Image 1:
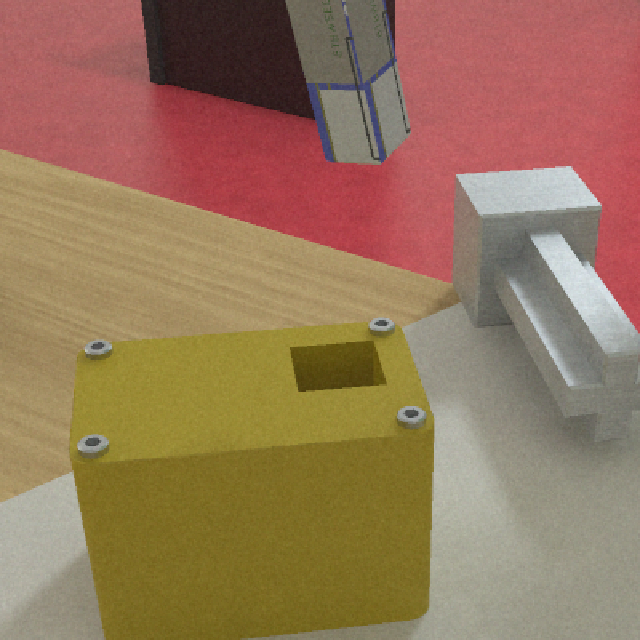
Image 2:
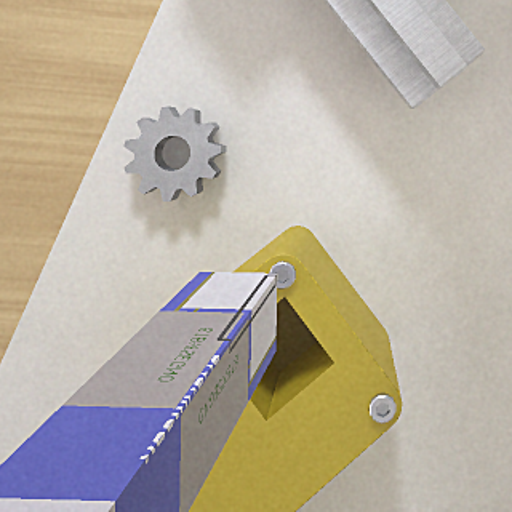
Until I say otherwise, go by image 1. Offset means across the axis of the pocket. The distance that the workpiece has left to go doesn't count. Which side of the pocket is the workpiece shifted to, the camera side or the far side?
The far side, 21 mm.

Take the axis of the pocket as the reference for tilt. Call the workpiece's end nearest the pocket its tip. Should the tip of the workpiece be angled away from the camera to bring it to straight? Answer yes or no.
no

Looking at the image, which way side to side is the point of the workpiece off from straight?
Right

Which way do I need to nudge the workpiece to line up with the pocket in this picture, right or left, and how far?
Left, 9 mm

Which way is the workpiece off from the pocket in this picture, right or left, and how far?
Right, 9 mm
